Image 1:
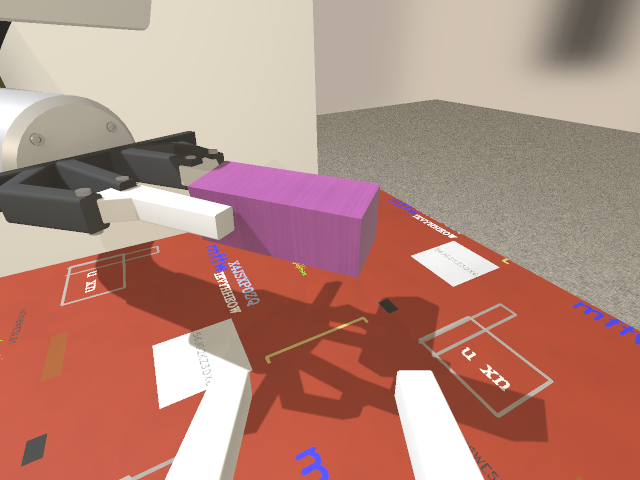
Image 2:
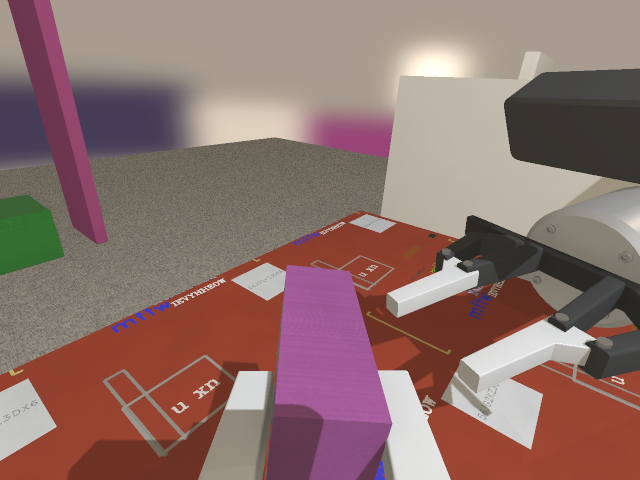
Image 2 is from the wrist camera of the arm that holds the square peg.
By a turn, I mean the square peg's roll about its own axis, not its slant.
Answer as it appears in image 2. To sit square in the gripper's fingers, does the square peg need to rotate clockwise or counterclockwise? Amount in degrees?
Counterclockwise, 8.6 deg
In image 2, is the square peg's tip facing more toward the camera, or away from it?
Away
